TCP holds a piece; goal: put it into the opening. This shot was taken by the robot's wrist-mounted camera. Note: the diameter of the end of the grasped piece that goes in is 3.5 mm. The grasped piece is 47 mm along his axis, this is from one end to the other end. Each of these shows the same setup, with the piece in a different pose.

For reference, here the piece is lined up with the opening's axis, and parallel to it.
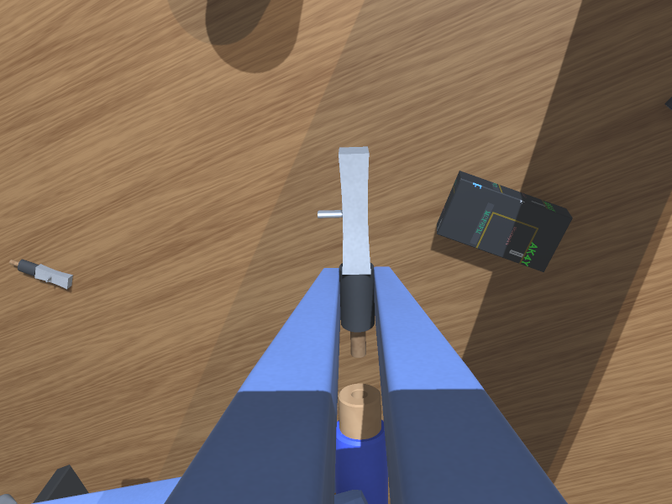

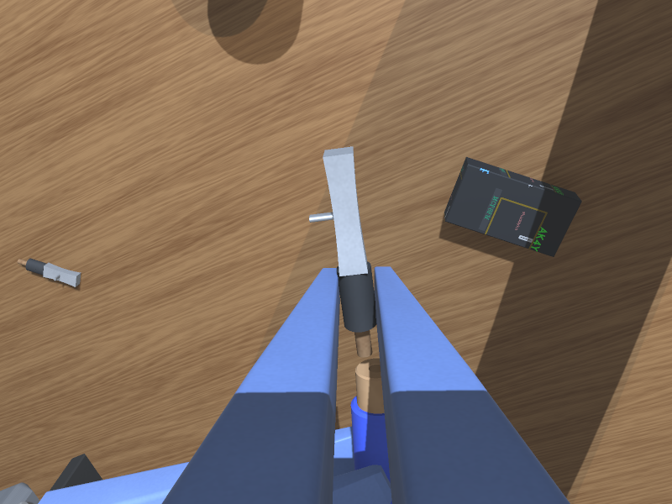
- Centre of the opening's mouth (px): (376, 367)
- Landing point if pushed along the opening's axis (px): (365, 369)

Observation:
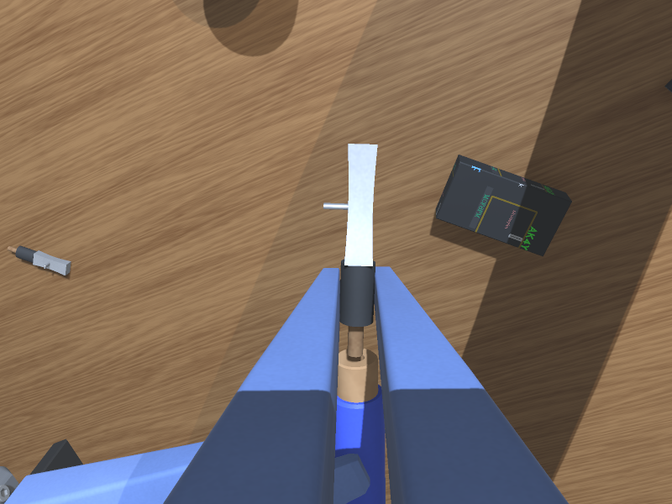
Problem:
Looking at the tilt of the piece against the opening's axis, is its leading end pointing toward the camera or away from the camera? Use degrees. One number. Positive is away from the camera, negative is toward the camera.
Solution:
-8.8
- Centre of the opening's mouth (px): (356, 357)
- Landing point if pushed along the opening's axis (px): (355, 365)

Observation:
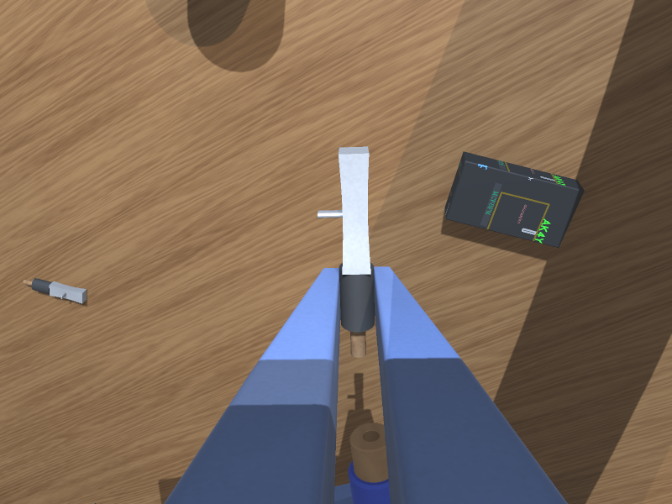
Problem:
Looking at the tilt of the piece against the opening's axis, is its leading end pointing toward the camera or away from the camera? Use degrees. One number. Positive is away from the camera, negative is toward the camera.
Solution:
-3.0
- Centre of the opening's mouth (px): (371, 435)
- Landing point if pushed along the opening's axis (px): (367, 416)

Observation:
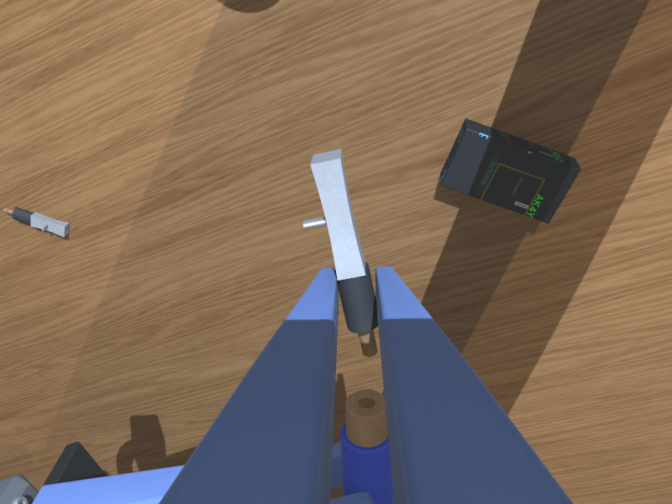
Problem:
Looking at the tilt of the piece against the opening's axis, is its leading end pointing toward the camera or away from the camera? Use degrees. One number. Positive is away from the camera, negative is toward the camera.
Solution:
-5.0
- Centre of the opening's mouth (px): (366, 402)
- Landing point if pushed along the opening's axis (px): (370, 391)

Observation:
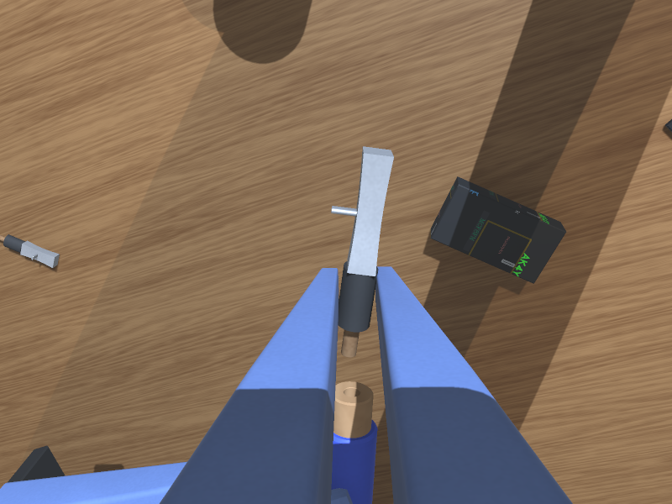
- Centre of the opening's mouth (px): (351, 392)
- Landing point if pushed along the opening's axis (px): (346, 388)

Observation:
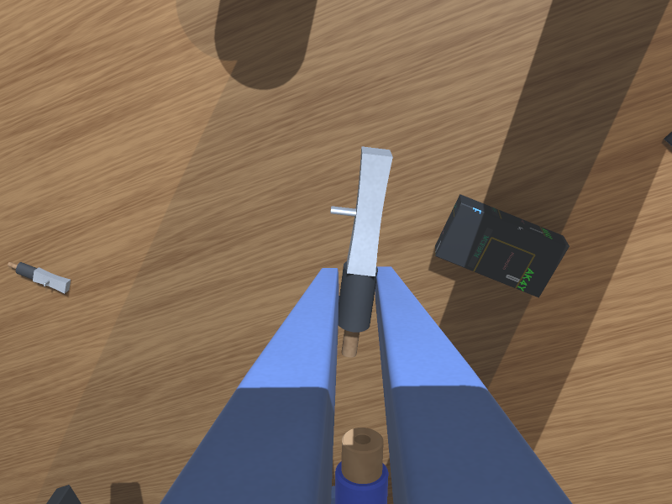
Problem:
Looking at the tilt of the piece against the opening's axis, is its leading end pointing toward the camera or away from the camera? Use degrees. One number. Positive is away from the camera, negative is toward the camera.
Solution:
0.0
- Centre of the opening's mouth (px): (362, 438)
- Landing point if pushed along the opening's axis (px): (347, 438)

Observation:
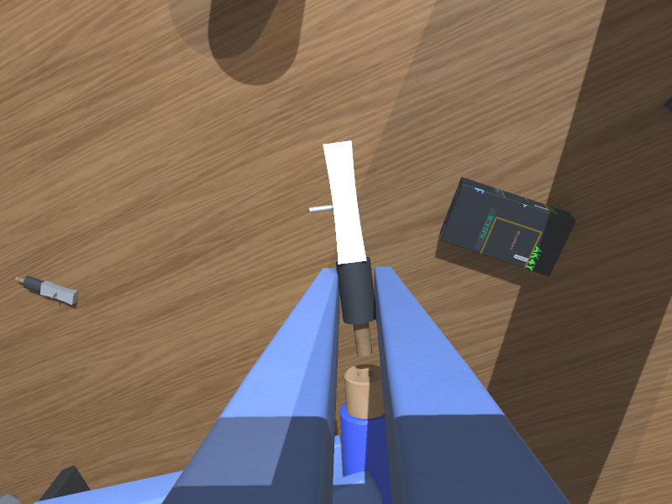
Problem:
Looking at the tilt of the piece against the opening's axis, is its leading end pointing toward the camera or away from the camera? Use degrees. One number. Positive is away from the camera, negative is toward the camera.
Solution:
-9.8
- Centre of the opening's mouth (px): (365, 373)
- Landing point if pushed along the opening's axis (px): (365, 381)
